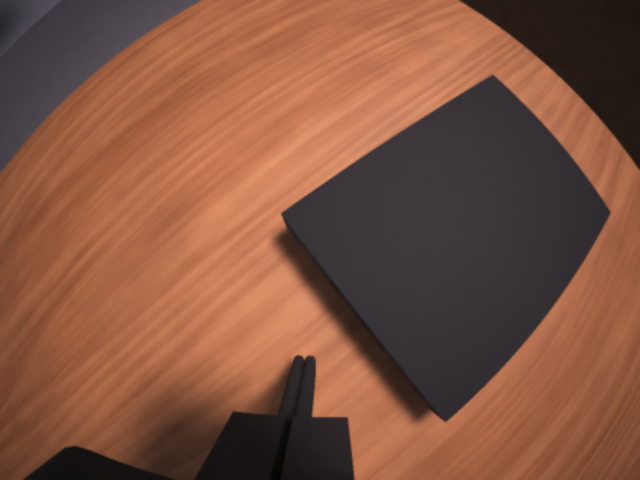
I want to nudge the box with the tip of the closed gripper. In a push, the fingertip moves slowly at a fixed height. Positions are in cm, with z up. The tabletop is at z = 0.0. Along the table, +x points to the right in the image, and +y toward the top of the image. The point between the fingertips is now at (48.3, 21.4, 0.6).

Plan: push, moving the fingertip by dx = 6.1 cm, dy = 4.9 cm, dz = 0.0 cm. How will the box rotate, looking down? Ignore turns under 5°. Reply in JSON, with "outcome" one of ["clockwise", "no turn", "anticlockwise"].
{"outcome": "no turn"}

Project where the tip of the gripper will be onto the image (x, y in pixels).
(428, 265)

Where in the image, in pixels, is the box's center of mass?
(482, 216)
